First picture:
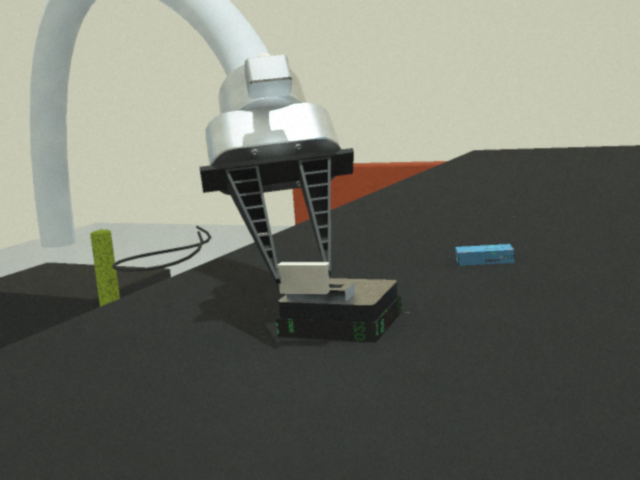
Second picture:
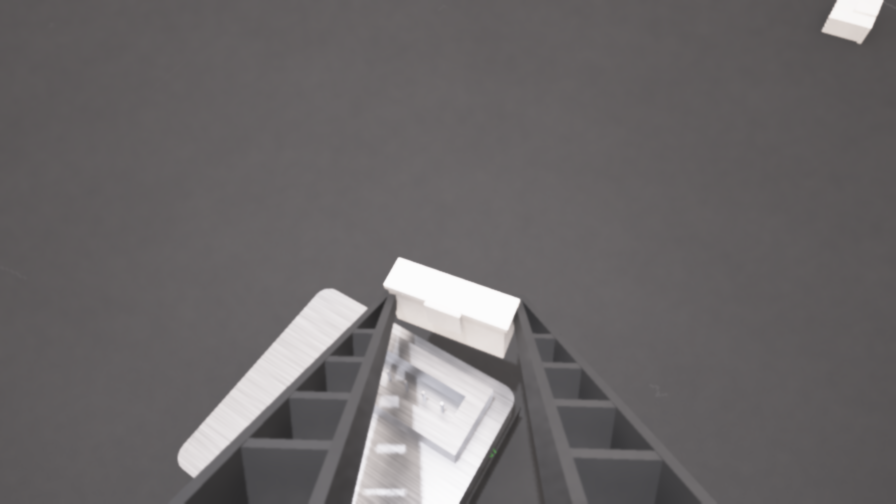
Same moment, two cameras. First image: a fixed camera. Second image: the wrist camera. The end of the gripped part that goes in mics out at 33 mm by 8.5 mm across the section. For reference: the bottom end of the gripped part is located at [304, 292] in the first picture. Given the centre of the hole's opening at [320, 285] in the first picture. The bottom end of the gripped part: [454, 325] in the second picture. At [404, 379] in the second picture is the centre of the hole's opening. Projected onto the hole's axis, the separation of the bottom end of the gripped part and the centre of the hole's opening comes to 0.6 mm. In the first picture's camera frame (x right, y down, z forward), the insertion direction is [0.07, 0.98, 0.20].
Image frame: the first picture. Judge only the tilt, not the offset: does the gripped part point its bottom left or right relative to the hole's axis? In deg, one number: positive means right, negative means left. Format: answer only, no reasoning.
-2
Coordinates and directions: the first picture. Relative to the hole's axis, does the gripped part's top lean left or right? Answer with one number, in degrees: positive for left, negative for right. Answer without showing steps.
-2
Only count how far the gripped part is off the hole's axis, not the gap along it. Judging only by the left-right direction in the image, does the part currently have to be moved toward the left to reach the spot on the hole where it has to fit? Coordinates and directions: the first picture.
No
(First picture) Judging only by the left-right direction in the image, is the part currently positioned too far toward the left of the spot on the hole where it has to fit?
Yes
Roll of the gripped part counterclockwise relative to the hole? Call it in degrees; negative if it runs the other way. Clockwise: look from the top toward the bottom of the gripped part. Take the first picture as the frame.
8
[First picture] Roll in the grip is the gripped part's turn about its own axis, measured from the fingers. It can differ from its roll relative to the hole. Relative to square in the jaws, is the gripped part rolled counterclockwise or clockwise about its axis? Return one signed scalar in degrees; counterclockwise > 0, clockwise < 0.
-22
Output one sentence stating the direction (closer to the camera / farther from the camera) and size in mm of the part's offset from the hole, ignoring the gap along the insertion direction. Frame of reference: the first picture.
The part is 18 mm closer to the camera.
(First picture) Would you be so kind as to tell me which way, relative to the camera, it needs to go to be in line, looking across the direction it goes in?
Away from the camera
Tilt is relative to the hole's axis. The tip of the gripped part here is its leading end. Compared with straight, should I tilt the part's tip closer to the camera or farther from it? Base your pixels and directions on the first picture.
Farther from the camera.
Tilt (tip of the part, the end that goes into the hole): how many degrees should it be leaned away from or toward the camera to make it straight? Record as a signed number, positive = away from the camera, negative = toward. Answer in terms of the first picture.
3°
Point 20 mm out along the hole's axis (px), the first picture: [318, 258]
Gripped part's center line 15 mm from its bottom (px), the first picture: [303, 271]
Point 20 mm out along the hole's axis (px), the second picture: [396, 347]
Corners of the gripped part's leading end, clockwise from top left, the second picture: [410, 295], [513, 332], [503, 358], [398, 318]
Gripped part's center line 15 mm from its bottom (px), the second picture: [451, 301]
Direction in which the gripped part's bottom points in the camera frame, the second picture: [0.07, 0.54, 0.84]
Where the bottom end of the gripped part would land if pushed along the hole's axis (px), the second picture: [454, 326]
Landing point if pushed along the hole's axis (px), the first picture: [304, 293]
